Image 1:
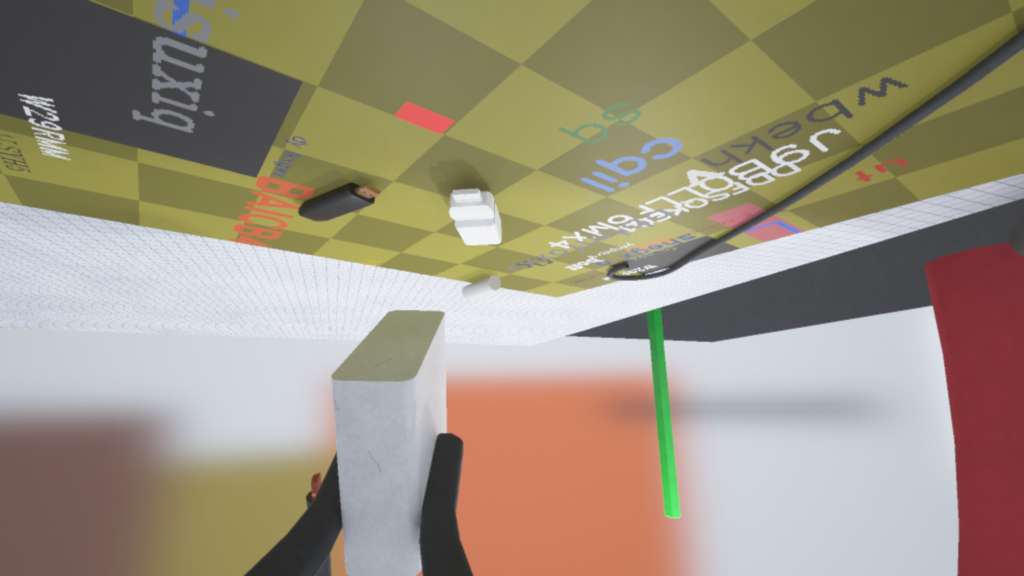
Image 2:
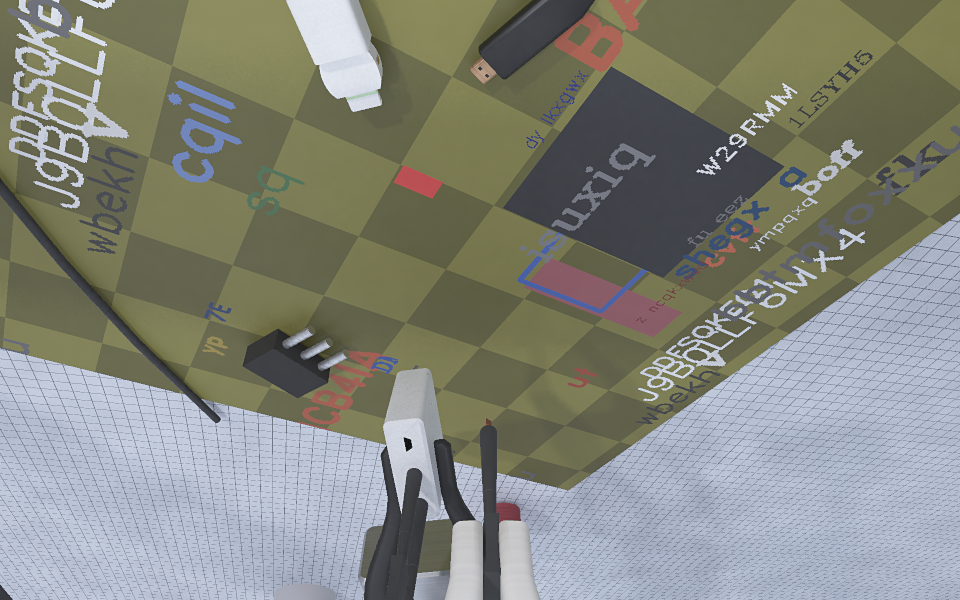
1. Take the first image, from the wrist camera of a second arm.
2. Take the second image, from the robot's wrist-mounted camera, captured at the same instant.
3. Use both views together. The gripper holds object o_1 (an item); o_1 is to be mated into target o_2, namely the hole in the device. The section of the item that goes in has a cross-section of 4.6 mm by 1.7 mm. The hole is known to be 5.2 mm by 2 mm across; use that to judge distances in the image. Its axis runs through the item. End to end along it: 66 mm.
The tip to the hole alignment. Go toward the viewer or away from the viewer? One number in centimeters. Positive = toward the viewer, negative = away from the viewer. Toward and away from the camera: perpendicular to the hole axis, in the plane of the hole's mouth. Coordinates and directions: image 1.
1.7
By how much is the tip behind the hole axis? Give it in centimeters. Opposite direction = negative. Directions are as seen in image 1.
1.7
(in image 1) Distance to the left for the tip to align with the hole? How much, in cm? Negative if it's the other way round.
-2.3
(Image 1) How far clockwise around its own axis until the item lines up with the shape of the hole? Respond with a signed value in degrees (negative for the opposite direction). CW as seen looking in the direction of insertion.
-11.7
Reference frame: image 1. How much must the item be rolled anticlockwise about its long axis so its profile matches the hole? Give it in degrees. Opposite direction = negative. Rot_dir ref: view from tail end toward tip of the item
11.7
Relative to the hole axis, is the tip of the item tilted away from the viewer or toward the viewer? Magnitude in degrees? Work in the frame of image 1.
0.0 degrees
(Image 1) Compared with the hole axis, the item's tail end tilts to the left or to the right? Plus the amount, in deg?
0.0 degrees
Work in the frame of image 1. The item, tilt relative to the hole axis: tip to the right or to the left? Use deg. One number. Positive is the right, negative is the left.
0.0
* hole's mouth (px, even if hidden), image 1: (412, 472)
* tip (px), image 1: (315, 477)
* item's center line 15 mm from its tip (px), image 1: (319, 527)
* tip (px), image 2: (488, 424)
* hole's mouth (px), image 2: (408, 444)
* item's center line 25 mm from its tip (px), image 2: (489, 473)
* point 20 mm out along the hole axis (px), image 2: (401, 481)
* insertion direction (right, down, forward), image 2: [0.00, -0.35, 0.94]
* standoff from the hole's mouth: 0.8 cm
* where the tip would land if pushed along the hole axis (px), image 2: (487, 410)
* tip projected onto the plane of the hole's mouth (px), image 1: (312, 449)
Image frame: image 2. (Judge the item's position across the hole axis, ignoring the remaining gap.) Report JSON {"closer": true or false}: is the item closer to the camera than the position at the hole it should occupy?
{"closer": true}
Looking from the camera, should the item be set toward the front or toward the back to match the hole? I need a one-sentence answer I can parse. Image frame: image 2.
It should be set toward the back.
